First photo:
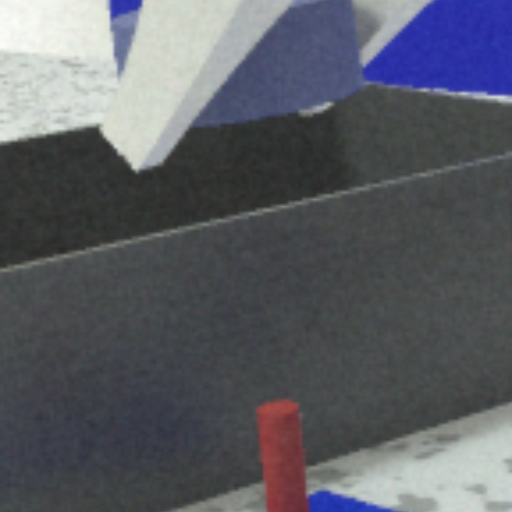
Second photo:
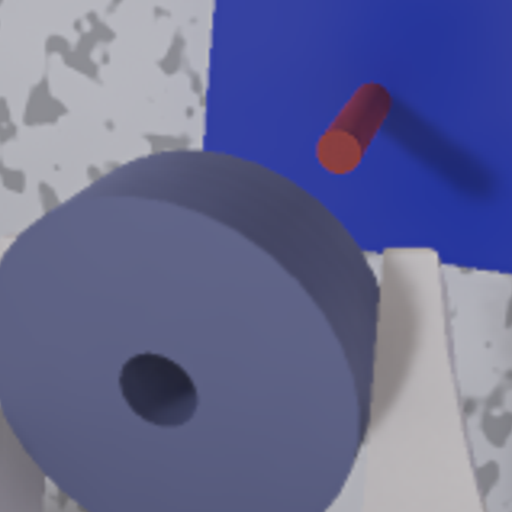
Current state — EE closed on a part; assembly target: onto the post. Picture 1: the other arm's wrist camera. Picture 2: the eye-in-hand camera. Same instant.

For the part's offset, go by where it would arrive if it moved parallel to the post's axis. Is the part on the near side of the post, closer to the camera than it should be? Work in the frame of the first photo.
Yes
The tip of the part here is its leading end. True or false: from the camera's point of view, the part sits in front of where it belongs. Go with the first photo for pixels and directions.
True
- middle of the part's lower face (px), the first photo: (245, 101)
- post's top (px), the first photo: (277, 408)
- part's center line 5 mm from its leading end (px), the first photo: (240, 67)
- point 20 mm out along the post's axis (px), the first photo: (264, 279)
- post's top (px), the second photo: (338, 152)
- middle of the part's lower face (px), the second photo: (214, 321)
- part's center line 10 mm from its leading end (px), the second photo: (176, 367)
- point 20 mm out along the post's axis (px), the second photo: (305, 202)
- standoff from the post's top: 47.7 mm
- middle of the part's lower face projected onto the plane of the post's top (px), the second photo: (319, 167)
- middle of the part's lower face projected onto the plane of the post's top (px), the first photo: (278, 416)
